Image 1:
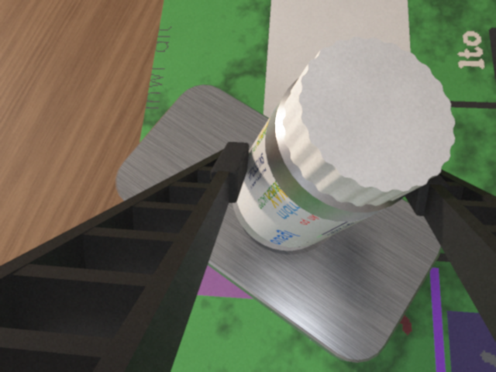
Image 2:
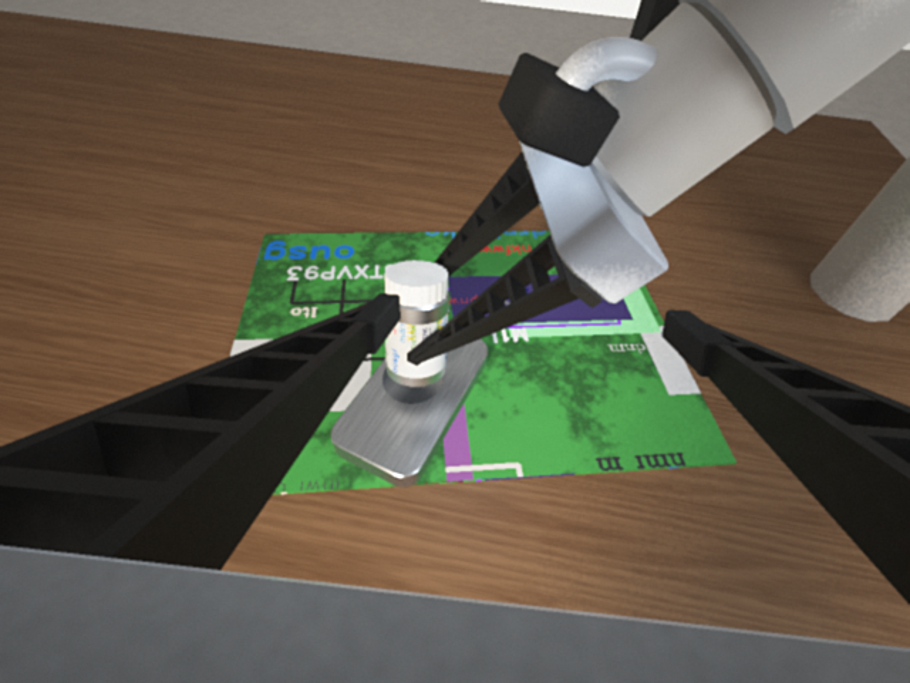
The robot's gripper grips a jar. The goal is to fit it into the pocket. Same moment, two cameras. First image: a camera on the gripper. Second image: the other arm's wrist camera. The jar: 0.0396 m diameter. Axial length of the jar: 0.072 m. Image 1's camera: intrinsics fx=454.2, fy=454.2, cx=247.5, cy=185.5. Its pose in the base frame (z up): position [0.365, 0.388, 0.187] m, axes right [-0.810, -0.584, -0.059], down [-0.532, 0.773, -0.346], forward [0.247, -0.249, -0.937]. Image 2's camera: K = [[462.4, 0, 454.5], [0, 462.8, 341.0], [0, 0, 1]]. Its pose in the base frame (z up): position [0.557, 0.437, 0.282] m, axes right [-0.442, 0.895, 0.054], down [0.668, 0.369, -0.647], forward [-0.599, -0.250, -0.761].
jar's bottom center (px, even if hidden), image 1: (283, 197)
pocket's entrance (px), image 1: (288, 201)
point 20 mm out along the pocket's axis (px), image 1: (290, 184)
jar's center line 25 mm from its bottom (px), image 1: (306, 176)
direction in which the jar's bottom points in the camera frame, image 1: [-0.22, 0.29, 0.93]
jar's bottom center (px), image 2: (416, 370)
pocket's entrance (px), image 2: (412, 378)
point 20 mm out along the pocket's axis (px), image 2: (411, 361)
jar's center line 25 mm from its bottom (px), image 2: (416, 339)
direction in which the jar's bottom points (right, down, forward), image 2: [-0.05, 0.84, 0.55]
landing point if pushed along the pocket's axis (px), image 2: (416, 381)
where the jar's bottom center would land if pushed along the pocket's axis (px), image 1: (282, 208)
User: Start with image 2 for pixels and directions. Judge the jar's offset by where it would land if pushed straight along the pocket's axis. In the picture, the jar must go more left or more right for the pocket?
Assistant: More left
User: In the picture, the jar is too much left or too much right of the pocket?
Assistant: Too much right
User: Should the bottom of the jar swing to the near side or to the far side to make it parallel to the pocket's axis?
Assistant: far side
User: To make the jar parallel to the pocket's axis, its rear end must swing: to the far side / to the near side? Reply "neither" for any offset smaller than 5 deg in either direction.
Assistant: near side
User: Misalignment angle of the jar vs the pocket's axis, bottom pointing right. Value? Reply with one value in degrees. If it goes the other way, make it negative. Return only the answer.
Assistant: -1
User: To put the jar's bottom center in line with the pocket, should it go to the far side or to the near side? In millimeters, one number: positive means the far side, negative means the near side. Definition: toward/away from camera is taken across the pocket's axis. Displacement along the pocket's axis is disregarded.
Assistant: 2.3
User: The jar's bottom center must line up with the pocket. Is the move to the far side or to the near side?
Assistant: far side
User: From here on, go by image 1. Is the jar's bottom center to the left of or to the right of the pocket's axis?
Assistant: left
